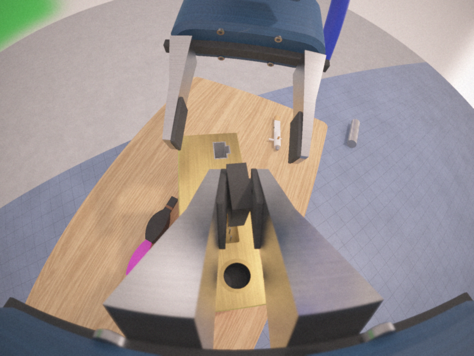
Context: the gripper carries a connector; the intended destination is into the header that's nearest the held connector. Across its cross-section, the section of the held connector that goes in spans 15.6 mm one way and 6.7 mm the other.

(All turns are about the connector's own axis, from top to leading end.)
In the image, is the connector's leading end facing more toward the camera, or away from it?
away

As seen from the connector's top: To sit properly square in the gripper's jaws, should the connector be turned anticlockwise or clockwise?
clockwise
